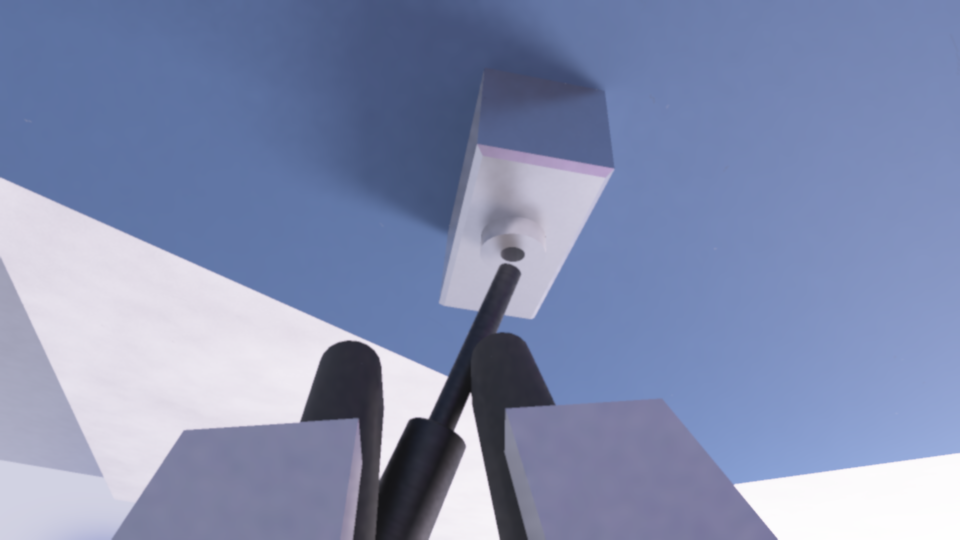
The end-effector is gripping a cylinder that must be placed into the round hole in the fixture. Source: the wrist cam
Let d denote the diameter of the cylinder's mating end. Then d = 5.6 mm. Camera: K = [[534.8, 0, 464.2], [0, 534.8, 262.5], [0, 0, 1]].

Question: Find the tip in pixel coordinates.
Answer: (509, 271)

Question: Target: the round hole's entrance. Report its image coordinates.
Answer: (512, 254)

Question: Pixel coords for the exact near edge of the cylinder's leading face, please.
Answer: (510, 263)

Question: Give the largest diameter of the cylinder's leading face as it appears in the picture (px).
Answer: 24 px

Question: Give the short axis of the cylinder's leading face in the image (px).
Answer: 13 px

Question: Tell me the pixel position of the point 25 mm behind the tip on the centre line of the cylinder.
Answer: (470, 360)

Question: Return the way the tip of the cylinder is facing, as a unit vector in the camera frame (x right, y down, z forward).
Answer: [0.38, -0.74, 0.55]

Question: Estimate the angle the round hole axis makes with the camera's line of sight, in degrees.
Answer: 53°

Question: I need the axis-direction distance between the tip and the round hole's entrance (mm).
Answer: 3.4 mm

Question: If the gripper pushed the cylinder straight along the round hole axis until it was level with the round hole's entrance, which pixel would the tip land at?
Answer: (510, 259)

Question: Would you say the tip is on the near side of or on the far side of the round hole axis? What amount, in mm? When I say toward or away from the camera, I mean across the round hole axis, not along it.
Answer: Far side, 2.0 mm

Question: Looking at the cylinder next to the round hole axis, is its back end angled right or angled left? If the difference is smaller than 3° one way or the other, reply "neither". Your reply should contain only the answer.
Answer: Left

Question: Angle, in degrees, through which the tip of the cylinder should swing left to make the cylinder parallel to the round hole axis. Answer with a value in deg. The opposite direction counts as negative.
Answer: 18

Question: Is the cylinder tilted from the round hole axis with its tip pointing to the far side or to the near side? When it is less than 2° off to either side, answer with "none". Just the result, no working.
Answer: none
